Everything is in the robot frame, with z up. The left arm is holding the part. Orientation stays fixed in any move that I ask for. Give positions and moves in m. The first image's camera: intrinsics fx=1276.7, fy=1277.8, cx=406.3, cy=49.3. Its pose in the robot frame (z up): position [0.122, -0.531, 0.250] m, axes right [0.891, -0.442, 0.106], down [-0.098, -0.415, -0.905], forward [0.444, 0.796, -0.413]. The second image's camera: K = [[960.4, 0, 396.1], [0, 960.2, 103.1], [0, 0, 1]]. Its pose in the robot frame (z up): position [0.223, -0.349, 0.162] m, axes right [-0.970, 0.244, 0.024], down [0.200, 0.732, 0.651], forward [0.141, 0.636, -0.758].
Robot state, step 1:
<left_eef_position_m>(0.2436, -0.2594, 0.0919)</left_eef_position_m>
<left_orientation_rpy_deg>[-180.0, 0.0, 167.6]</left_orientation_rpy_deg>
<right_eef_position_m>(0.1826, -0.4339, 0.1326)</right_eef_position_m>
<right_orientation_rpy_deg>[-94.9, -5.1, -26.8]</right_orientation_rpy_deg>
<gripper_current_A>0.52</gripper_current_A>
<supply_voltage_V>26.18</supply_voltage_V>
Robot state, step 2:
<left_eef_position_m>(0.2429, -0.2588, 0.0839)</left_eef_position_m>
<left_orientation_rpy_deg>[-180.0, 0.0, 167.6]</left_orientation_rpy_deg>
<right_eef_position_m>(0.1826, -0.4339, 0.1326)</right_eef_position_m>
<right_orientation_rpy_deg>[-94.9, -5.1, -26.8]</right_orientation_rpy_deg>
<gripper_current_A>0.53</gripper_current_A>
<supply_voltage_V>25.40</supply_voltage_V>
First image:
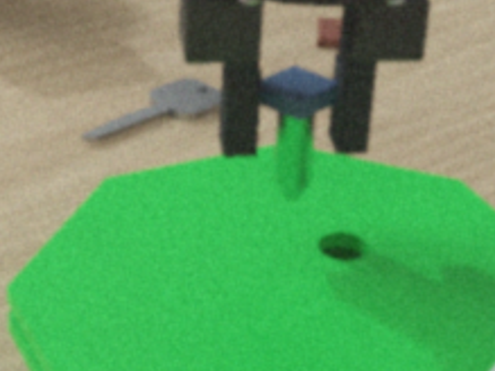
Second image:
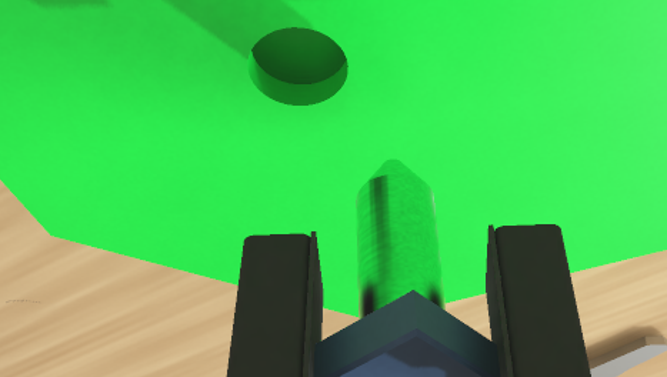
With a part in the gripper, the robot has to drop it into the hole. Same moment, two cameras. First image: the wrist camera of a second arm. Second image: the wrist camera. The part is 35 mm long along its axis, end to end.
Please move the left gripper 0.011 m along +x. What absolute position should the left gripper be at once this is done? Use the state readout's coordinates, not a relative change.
(0.2539, -0.2588, 0.0839)

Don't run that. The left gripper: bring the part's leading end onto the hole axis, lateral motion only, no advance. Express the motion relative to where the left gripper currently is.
(0.0097, -0.0137, 0.0000)

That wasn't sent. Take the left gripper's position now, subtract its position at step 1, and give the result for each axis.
(-0.0007, 0.0006, -0.0080)
